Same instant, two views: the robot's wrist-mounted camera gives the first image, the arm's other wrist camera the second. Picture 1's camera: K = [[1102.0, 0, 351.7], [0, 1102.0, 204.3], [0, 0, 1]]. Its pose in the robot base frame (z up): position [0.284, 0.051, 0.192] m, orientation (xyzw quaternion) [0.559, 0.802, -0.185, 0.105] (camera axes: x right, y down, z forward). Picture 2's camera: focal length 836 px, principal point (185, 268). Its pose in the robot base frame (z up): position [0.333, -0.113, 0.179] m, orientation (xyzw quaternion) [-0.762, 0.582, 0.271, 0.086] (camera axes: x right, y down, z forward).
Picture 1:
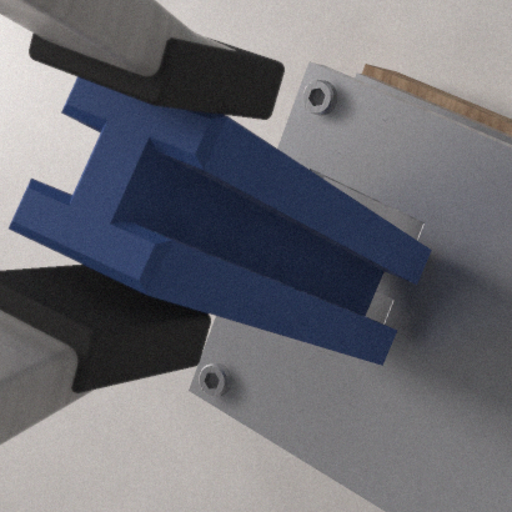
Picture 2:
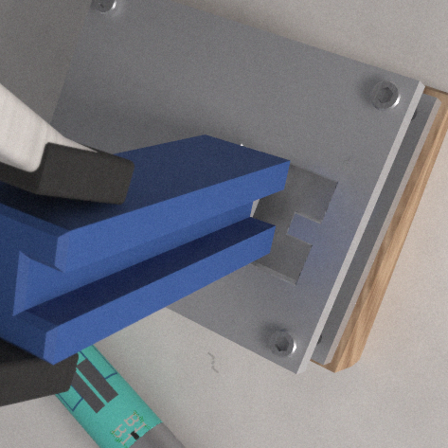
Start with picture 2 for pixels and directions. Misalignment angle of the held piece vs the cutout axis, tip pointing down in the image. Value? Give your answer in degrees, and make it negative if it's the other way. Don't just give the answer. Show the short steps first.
Tip at (239, 192)
50 mm back along its center line: (118, 235)
If it were straight, that would be at (133, 171)
The difference has a component of 66.0 px down in the image
At about 5.33 px/mm, that's 66.0 / 5.33 = 12.4 mm
Its tail end leans asin(12.4 / 50) = 14° that way, so its tip points up in the image
Answer: -14
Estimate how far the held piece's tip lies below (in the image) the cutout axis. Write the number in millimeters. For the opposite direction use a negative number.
-3.7
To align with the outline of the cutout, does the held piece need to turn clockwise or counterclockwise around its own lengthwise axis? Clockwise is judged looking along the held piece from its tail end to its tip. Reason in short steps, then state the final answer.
Across its tip, its midline runs from (231, 232) to (248, 151)
Matched to the cutout, that would run from (228, 231) to (250, 152)
So it's rolled about 4° counterclockwise
Answer: Clockwise
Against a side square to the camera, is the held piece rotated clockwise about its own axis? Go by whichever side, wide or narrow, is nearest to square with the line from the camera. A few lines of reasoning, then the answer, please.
Across its tip, its midline runs from (231, 232) to (248, 151)
Square to the camera, that would run from (253, 232) to (225, 152)
So it's rolled about 34° clockwise
Answer: Yes
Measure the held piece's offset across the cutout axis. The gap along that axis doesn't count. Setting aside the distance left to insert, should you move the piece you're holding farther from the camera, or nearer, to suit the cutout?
Nearer
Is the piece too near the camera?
No
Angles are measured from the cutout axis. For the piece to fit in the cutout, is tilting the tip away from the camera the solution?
Yes
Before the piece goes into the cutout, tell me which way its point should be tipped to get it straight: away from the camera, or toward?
Away
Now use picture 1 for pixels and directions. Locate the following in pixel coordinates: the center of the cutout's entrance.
(341, 258)
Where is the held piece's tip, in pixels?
(356, 286)
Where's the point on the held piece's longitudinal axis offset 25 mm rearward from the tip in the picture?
(302, 261)
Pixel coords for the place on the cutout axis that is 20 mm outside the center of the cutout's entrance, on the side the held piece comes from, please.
(289, 263)
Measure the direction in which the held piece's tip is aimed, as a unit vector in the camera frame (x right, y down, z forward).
[0.36, 0.23, 0.90]
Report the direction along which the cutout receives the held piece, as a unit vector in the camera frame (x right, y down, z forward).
[0.45, 0.00, 0.89]
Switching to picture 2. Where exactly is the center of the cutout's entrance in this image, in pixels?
(268, 213)
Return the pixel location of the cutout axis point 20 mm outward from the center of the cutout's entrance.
(234, 208)
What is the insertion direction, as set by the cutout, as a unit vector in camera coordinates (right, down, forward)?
[0.45, 0.00, 0.89]
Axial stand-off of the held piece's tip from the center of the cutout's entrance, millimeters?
4.5 mm
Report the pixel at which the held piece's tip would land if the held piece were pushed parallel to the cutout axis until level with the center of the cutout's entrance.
(246, 194)
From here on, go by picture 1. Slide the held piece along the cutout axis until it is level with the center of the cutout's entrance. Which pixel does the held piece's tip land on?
(367, 284)
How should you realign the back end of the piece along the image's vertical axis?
Tilt it down
